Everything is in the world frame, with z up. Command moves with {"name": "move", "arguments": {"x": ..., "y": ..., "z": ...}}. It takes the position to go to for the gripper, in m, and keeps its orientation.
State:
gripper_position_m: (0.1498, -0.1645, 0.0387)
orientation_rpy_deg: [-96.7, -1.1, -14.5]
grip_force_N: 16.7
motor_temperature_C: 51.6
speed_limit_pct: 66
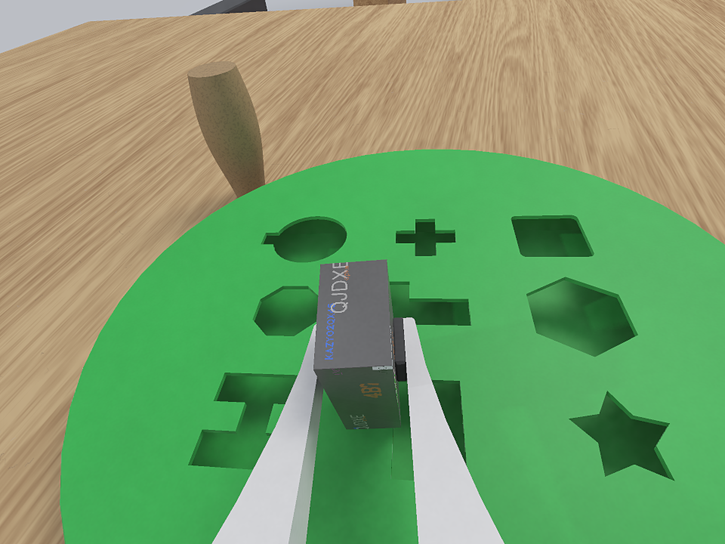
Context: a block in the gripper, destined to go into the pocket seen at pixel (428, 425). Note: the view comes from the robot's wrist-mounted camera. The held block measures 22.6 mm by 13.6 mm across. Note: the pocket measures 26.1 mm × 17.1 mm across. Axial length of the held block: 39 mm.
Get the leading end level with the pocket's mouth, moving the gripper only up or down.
{"name": "move", "arguments": {"x": 0.1498, "y": -0.1645, "z": 0.0361}}
